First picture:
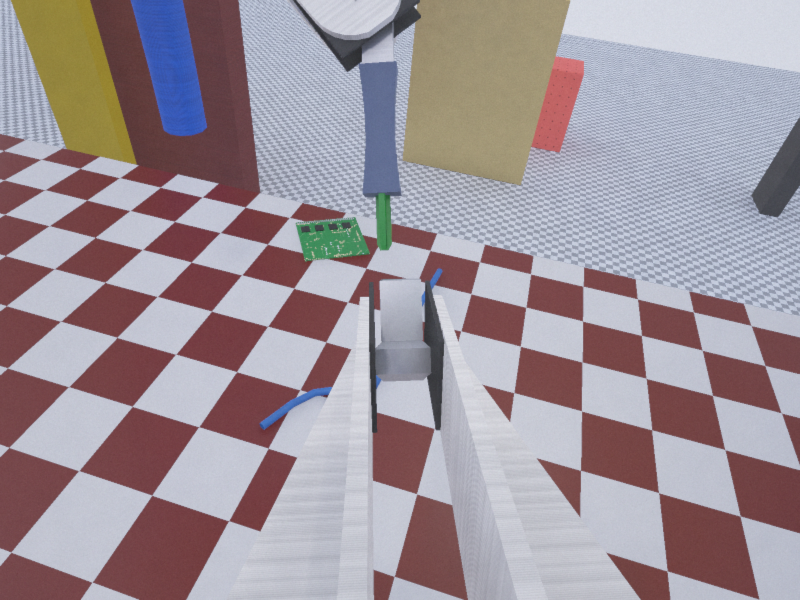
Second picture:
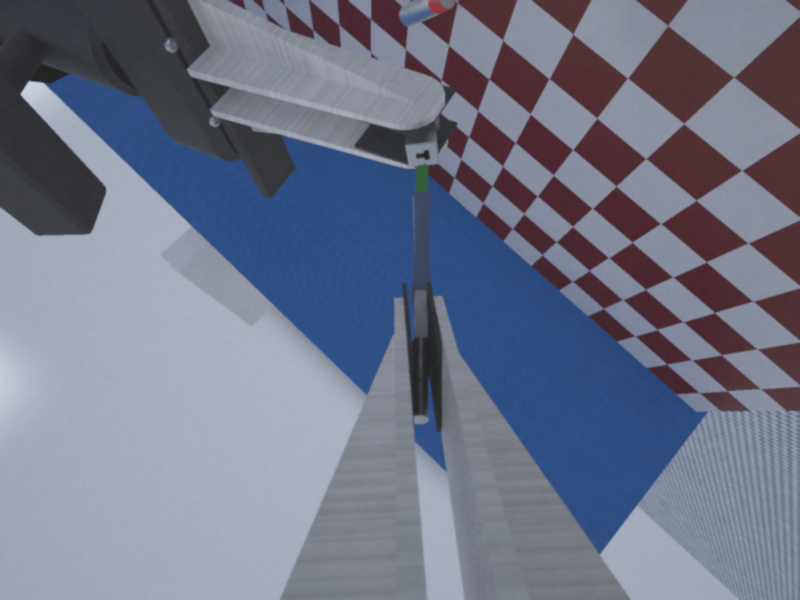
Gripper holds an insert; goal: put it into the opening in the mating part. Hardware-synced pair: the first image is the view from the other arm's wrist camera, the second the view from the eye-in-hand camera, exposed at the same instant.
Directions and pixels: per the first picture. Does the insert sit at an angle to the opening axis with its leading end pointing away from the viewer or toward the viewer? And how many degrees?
Away, 4°
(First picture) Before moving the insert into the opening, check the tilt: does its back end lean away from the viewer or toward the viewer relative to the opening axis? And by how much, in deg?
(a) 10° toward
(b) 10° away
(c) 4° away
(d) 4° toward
d
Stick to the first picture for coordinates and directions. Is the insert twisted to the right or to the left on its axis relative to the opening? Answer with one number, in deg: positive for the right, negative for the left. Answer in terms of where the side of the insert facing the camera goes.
-8
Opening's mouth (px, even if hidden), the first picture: (399, 280)
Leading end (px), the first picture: (384, 250)
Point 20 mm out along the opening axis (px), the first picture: (397, 201)
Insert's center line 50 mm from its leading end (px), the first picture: (378, 47)
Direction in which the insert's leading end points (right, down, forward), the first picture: [0.03, 1.00, -0.01]
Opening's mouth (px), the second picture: (422, 155)
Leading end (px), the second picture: (422, 165)
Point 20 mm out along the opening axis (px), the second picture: (427, 205)
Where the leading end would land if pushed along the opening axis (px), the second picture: (420, 147)
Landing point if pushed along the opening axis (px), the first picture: (384, 281)
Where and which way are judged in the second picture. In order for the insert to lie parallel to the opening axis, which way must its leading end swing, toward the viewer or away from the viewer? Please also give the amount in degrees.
0°
